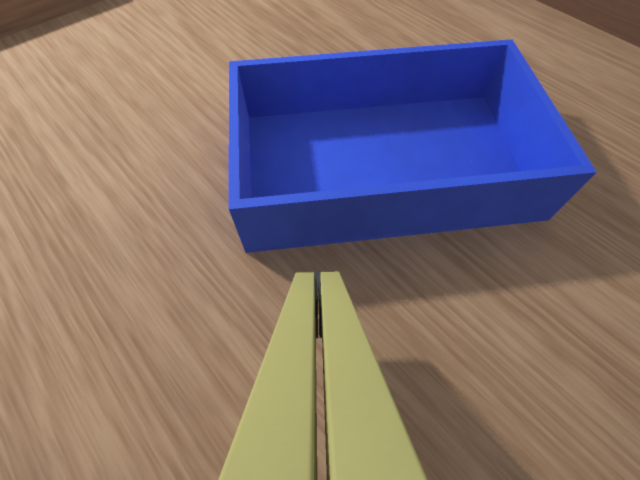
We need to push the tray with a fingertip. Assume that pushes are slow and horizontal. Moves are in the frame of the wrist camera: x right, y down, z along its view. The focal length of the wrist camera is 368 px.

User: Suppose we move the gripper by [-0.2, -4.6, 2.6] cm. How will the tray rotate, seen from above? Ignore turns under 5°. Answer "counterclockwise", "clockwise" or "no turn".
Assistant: clockwise

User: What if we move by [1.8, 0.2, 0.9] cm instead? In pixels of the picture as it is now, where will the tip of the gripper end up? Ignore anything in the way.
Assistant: [365, 290]

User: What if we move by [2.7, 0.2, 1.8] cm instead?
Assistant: [386, 287]
